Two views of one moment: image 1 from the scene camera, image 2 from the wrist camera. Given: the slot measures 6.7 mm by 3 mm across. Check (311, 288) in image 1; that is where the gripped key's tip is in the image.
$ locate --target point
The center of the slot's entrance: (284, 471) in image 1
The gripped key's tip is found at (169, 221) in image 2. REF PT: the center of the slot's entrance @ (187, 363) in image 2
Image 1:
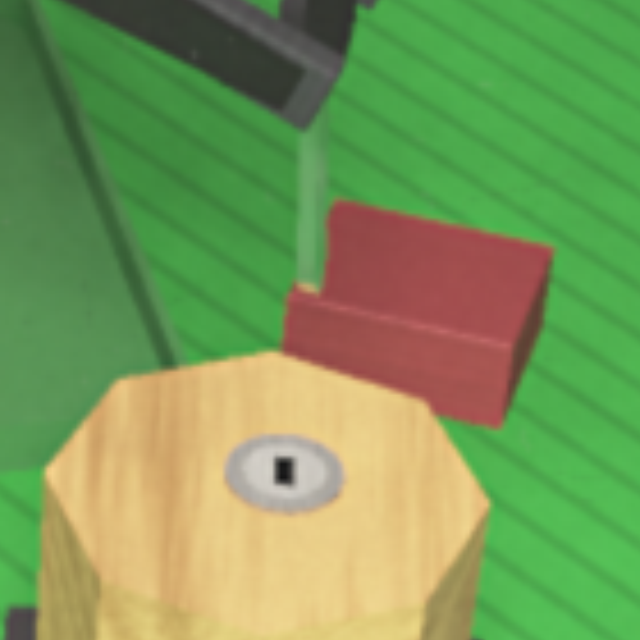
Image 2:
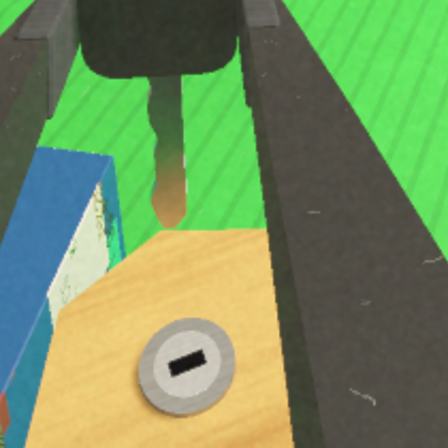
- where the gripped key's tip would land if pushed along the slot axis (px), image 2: (183, 358)
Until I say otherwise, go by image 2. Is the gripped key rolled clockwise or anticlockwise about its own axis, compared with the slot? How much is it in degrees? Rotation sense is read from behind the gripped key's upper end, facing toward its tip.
clockwise, 17°
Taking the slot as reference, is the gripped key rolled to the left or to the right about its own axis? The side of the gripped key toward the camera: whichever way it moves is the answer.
left
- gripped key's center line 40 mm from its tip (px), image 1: (317, 46)
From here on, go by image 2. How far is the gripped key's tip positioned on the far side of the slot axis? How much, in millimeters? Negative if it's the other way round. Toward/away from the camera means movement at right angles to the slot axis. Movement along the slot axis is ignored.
1.1
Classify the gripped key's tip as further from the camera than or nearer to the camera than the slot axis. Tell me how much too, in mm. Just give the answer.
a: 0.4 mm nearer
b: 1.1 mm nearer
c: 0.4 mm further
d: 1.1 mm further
d
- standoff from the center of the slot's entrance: 32.6 mm
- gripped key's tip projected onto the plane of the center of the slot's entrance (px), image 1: (292, 470)
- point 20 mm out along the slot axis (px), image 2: (178, 281)
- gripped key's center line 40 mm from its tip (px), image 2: (160, 37)
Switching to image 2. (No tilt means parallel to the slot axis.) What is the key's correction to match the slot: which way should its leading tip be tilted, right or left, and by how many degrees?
Right, 2 degrees
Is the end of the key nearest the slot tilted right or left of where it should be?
left
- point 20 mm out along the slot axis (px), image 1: (295, 361)
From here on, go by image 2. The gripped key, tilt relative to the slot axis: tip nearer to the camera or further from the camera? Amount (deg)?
further, 3°
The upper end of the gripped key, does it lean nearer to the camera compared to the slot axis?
yes
